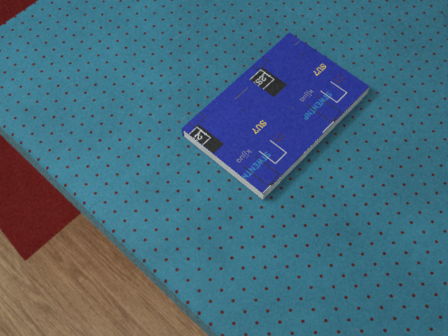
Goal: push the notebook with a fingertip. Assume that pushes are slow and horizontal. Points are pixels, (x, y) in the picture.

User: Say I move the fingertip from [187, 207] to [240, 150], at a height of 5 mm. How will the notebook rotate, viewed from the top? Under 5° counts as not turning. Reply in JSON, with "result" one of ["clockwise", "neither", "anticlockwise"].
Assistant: {"result": "neither"}
